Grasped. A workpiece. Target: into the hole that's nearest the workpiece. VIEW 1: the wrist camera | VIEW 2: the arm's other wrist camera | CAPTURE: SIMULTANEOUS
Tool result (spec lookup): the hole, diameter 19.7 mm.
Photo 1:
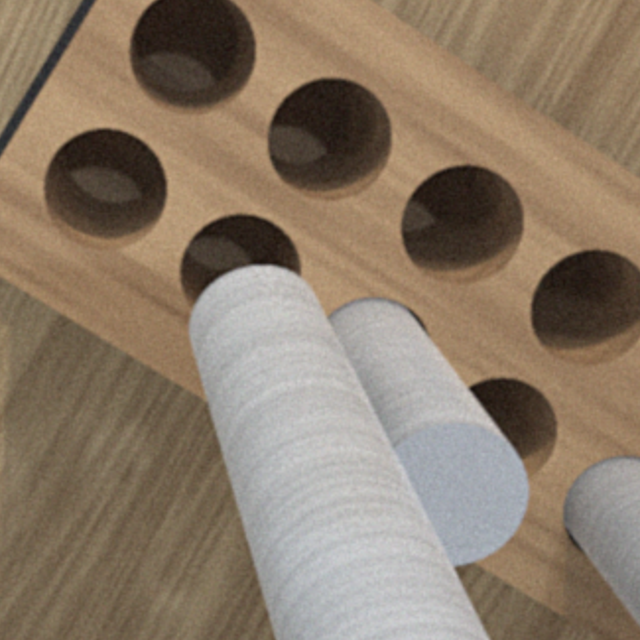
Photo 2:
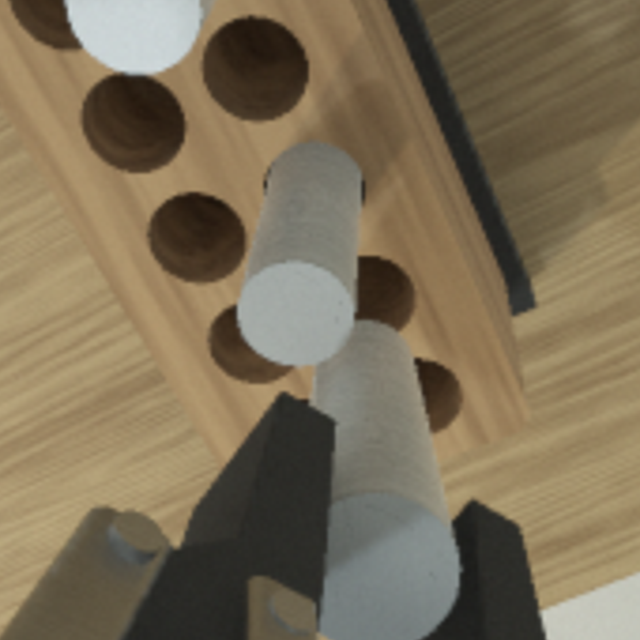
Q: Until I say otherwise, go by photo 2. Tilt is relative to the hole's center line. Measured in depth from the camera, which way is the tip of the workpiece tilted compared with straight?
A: Away from the camera
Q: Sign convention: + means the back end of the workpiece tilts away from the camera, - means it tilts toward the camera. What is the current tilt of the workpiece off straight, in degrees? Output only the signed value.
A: -16
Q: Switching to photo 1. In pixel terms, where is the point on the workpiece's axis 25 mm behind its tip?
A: (298, 435)
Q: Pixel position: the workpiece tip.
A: (255, 324)
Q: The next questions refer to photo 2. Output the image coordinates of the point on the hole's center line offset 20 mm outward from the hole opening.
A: (366, 347)
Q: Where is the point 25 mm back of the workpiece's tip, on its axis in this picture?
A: (366, 405)
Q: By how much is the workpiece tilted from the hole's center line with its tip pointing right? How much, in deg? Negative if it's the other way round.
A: -1
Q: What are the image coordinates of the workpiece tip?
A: (364, 369)
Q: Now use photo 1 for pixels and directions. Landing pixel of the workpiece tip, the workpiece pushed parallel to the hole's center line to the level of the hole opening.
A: (240, 273)
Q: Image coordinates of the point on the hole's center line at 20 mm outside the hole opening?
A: (250, 308)
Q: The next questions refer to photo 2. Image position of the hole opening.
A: (367, 299)
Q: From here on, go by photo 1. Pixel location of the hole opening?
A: (240, 273)
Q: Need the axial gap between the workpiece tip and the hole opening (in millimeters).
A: 28.3
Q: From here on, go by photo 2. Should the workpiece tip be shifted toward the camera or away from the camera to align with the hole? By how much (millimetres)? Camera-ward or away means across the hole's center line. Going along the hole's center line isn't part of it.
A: 0.0 mm
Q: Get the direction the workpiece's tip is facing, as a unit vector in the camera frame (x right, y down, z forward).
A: [-0.02, -0.24, 0.97]
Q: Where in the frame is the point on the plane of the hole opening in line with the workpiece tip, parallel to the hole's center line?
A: (367, 299)
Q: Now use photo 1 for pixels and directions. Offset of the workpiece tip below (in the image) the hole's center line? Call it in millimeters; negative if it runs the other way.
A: -0.1
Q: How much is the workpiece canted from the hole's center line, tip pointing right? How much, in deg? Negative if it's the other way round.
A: -8
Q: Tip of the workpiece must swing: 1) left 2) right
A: 2
